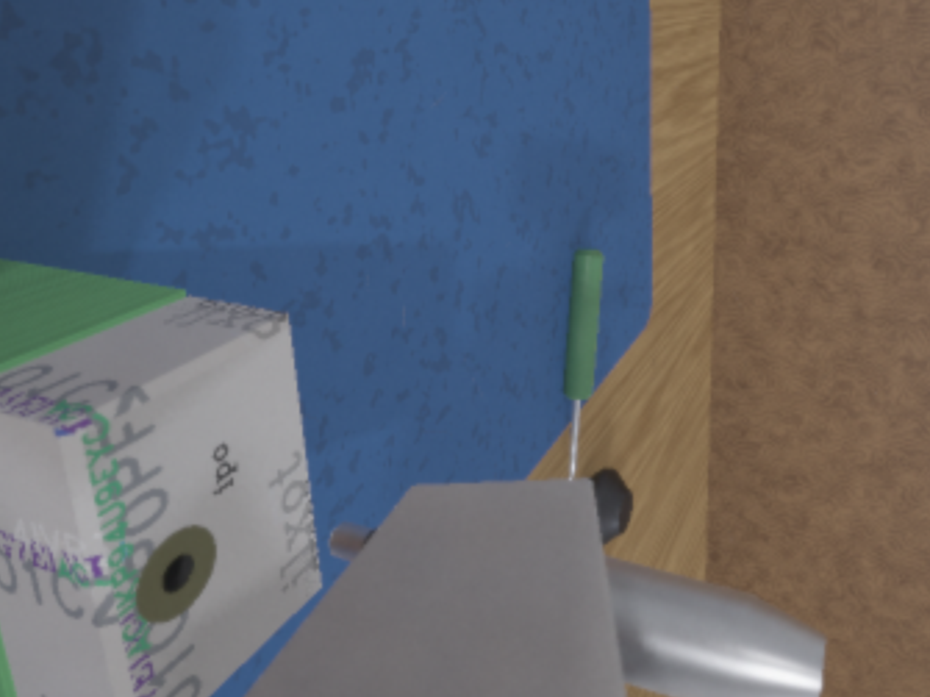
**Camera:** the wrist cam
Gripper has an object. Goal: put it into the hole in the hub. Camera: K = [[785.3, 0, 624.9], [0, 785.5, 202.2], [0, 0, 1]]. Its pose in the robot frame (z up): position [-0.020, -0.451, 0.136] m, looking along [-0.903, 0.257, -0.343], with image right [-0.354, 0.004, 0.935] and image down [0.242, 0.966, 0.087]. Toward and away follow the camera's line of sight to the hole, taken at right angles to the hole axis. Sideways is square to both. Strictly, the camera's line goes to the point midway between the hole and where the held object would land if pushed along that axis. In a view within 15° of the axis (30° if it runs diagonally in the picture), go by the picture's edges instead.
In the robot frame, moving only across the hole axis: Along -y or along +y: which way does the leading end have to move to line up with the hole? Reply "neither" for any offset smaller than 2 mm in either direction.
neither

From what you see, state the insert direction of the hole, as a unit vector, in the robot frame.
[0.00, 0.00, -1.00]

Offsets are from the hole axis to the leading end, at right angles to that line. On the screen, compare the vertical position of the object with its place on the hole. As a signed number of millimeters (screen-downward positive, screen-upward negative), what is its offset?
-7.4 mm

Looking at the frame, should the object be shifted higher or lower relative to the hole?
Lower

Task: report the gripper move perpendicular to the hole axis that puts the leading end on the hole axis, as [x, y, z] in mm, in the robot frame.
[9.2, 0.8, 0.0]

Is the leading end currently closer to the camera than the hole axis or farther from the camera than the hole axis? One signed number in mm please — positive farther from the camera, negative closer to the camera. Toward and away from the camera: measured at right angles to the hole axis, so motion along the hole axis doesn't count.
5.6

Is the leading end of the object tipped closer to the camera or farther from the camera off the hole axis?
closer

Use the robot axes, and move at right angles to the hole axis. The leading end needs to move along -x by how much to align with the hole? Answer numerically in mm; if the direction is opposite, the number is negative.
-9.2

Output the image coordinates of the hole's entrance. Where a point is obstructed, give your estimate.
(178, 573)

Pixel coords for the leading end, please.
(336, 537)

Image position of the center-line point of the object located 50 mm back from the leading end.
(815, 673)

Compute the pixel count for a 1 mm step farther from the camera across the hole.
7.1

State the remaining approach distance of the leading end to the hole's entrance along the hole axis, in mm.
12.2 mm

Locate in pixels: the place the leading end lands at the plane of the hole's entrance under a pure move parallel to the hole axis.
(248, 512)
